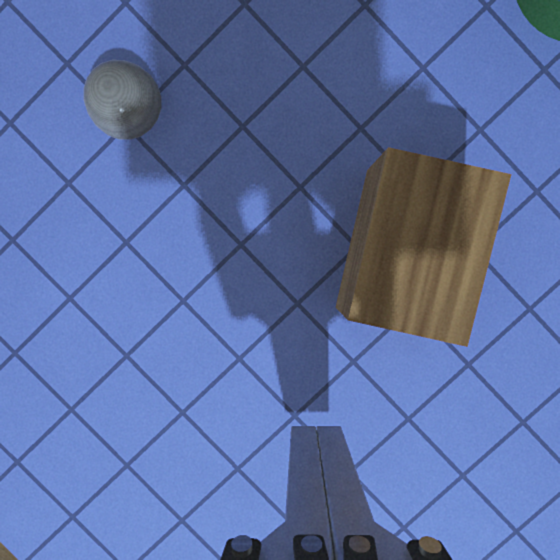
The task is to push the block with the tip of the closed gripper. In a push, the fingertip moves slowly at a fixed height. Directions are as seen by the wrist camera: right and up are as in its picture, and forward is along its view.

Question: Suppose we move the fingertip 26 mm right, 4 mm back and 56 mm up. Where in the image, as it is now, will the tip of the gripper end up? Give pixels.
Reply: (391, 300)

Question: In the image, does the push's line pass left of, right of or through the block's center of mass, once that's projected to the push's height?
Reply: Through it

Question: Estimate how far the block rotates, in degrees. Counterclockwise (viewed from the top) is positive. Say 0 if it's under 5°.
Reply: 0

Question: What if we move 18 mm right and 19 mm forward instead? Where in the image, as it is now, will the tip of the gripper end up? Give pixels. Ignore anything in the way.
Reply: (356, 435)

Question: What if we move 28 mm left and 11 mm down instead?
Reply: (238, 485)
